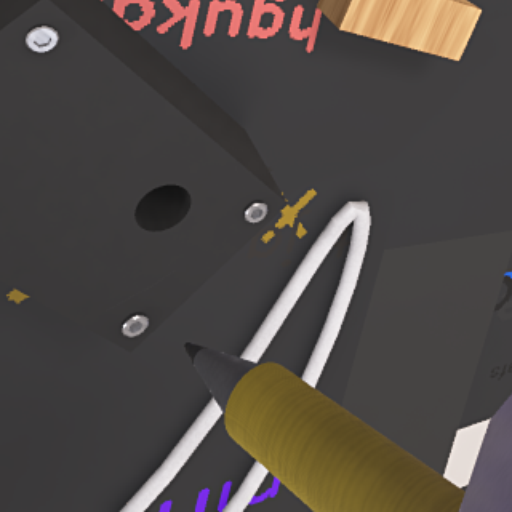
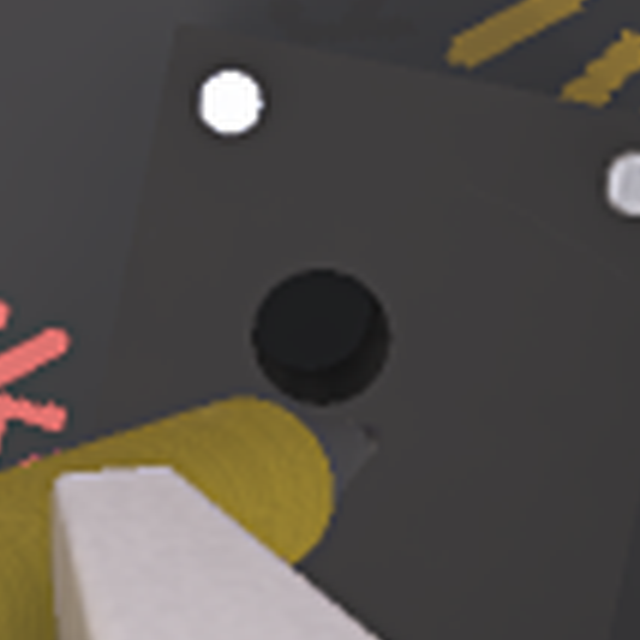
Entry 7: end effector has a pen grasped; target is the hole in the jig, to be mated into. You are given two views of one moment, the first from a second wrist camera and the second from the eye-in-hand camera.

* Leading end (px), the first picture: [186, 345]
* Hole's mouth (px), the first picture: [163, 208]
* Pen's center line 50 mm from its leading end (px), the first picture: [373, 491]
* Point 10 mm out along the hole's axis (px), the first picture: [173, 236]
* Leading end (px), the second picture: [375, 434]
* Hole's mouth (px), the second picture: [321, 337]
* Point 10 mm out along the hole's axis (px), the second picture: [326, 350]
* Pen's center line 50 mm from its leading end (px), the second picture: [55, 563]
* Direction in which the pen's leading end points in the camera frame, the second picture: [0.49, -0.04, 0.87]
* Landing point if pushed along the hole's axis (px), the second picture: [344, 371]
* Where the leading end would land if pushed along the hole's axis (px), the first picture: [146, 211]
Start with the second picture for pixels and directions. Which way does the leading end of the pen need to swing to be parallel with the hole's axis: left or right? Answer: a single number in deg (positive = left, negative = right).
22
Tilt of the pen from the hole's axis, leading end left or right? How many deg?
Right, 22 deg
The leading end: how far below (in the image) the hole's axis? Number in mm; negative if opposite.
2.7
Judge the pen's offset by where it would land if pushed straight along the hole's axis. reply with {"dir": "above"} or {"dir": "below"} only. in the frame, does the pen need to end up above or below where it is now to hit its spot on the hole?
{"dir": "above"}
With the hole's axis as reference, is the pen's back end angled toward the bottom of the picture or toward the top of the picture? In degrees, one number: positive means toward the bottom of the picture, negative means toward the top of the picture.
1
